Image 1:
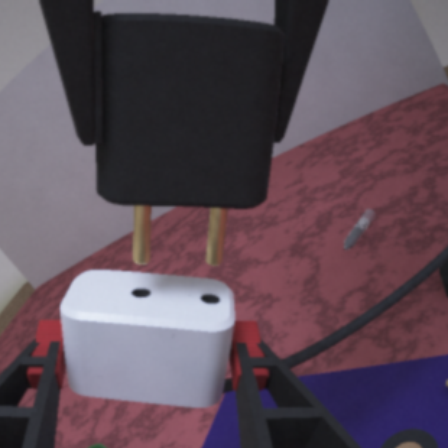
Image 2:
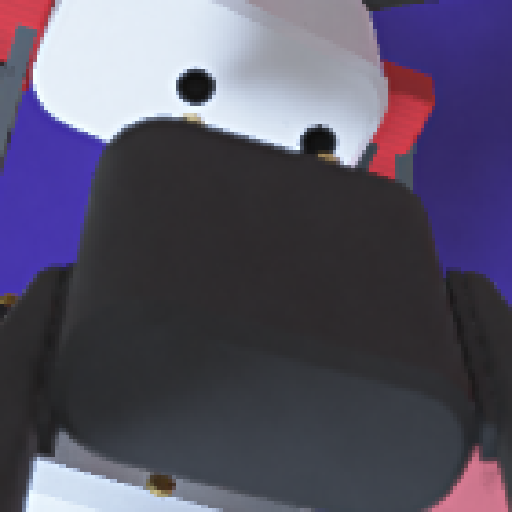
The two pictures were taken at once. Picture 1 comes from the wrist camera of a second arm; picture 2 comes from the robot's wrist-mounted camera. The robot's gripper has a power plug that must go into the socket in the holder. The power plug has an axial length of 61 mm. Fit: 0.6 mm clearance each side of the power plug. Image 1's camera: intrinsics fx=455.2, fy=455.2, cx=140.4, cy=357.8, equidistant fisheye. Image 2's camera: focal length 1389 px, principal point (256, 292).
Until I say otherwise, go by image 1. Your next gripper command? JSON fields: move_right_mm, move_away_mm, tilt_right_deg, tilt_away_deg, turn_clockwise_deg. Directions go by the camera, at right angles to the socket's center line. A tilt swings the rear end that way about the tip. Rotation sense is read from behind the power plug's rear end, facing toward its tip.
{"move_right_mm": 0.0, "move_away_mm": -0.2, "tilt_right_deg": 0, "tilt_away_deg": 0, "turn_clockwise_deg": 9}
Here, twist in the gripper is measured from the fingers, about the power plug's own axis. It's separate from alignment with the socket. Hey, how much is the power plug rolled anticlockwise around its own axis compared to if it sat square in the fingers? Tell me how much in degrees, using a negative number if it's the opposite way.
-17
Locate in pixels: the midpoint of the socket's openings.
(175, 295)
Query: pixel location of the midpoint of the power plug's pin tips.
(177, 262)
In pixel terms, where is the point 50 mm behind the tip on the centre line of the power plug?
(188, 66)
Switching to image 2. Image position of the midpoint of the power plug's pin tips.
(259, 146)
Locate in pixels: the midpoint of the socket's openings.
(257, 115)
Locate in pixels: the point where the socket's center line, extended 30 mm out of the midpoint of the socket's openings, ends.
(260, 218)
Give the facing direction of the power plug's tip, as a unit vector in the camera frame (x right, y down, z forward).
[-0.01, -0.52, 0.85]
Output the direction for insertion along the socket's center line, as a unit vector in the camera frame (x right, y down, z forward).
[-0.01, -0.52, 0.85]
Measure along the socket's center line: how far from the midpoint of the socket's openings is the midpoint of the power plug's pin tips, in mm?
10.2 mm
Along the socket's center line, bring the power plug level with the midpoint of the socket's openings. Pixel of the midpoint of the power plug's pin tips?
(258, 114)
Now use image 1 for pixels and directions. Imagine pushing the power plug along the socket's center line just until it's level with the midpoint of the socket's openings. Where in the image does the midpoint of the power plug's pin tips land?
(175, 295)
